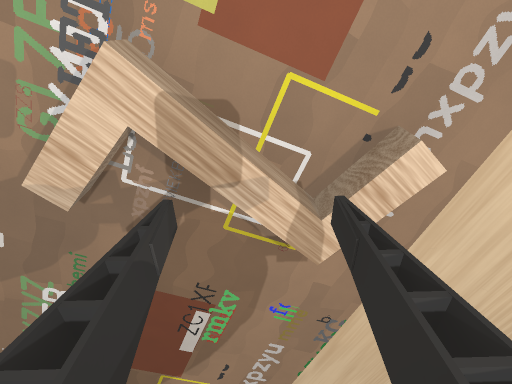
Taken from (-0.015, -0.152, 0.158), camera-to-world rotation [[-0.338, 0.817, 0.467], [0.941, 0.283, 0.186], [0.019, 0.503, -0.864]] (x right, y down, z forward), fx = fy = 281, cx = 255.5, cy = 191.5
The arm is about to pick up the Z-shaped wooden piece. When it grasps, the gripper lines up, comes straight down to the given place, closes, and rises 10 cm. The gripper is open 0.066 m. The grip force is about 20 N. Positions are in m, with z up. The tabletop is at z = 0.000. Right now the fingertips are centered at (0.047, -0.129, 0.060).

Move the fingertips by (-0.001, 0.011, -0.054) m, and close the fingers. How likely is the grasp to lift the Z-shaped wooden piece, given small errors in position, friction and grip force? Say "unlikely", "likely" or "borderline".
unlikely

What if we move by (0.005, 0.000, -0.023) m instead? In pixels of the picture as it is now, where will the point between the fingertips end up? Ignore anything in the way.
(250, 194)

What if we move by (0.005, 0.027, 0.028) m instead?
(320, 285)

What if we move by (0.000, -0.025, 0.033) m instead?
(176, 249)

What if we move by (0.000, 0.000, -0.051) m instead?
(252, 161)
